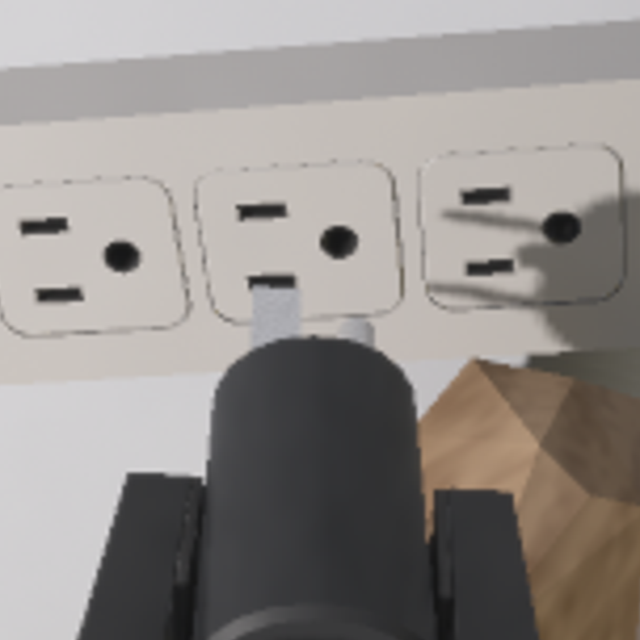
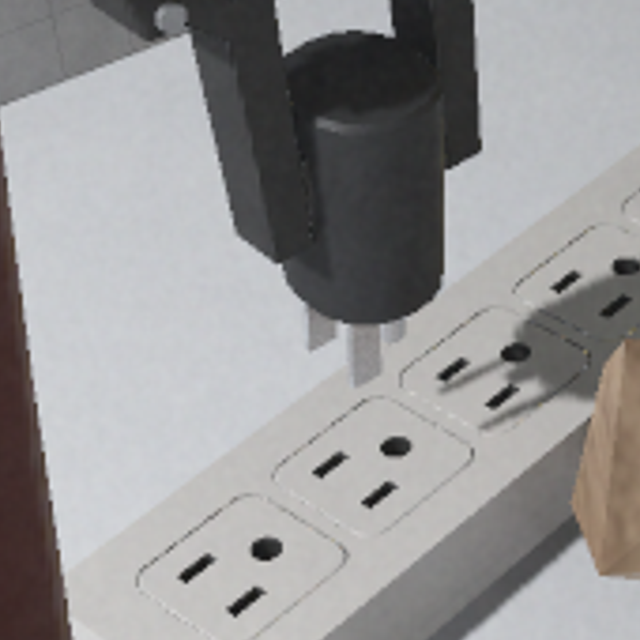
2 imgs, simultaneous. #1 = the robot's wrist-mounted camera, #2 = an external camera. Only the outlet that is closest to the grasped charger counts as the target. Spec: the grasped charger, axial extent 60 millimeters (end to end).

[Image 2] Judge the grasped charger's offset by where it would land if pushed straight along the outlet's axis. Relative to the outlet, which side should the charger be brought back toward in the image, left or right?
Left

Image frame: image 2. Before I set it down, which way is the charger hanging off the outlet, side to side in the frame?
Right

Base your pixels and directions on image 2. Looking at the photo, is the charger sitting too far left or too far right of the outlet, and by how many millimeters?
Too far right, 1.2 mm

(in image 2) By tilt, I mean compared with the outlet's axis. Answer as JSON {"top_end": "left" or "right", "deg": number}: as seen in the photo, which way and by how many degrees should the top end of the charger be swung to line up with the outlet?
{"top_end": "left", "deg": 4.3}

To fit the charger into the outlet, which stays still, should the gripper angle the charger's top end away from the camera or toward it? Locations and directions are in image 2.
Angle the top end 2.0 degrees away from the camera.

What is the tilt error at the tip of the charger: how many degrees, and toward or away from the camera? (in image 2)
2.0° away from the camera

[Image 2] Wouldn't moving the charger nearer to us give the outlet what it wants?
Yes

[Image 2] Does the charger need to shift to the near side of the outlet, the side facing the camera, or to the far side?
near

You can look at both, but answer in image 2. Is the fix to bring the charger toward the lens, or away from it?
Toward the lens, 3.4 mm.

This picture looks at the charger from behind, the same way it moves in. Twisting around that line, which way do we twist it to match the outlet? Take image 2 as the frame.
Counterclockwise.

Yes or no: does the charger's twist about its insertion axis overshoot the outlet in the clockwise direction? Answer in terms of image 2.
Yes

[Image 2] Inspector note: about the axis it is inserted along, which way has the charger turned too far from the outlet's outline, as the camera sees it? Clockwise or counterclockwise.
clockwise
